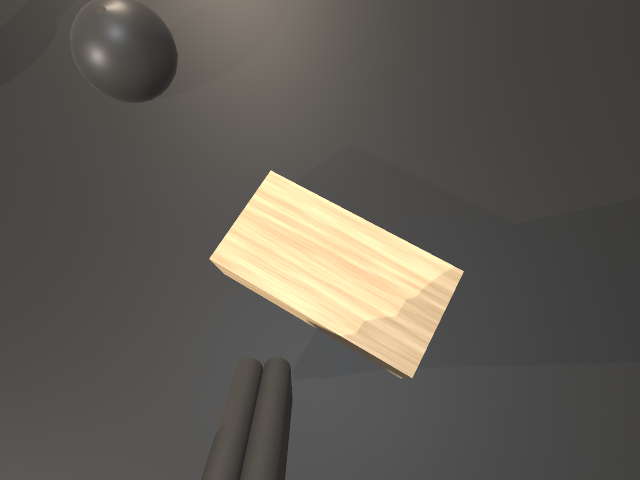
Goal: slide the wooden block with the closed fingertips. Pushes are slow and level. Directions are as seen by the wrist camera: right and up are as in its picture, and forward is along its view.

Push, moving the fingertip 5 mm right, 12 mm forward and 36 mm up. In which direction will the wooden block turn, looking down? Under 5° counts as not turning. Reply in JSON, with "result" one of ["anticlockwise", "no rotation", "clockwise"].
{"result": "clockwise"}

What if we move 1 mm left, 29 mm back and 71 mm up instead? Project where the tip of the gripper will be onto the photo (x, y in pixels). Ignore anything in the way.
(238, 84)

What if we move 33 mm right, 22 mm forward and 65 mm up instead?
(373, 164)

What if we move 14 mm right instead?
(314, 384)
